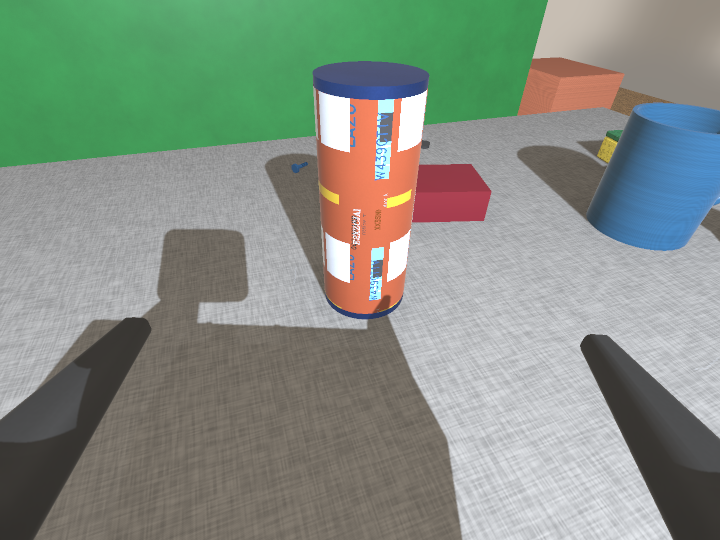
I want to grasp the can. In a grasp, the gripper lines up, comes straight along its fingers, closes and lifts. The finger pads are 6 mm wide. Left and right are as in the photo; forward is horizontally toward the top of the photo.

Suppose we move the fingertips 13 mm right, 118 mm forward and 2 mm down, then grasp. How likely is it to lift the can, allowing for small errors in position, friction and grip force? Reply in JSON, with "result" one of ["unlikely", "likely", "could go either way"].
{"result": "could go either way"}

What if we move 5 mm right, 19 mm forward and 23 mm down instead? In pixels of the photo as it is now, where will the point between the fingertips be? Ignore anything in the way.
(376, 337)

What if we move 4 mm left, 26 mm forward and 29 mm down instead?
(348, 332)

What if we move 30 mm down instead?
(361, 402)
